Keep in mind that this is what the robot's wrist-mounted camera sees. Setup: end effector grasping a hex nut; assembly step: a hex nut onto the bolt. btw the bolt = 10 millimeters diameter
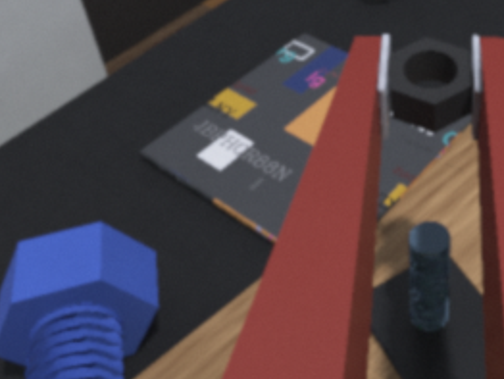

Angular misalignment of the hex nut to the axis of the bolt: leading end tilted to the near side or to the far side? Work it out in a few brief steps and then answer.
If it were straight, the hex nut would be seen about 48° from end-on
It's seen about 43° from end-on
Its tail end leans 48 - 43 = 5° to the near side, so its leading end points to the far side
So: Far side
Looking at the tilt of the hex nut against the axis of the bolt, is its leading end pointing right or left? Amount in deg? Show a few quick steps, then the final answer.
Leading end at (430, 99)
10 mm back along its center line: (430, 63)
If it were straight, that would be at (430, 60)
The difference has a component of 0.3 px right
At about 5.21 px/mm, that's 0.3 / 5.21 = 0.1 mm
Its tail end leans asin(0.1 / 10) = 1° that way, so its leading end points left
So: 1° left
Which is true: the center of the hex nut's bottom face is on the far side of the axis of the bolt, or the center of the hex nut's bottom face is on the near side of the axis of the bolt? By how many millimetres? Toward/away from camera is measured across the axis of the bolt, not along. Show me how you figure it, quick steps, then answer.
Leading end at (430, 99), bolt at (429, 236)
Gap along the axis ≈ 40.4 mm
Pushed straight on, it lands at (429, 226)
Its miss has a component of 9.8 px to the far side
Scale that way ≈ 3.51 px/mm
Offset = 9.8 / 3.51 = 2.8 mm
So: 2.8 mm to the far side
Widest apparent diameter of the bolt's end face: 41 px
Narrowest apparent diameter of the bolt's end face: 34 px
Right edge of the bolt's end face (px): (450, 236)
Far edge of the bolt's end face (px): (430, 220)
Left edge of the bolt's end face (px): (409, 236)
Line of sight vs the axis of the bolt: 37°
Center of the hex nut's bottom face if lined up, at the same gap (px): (430, 108)
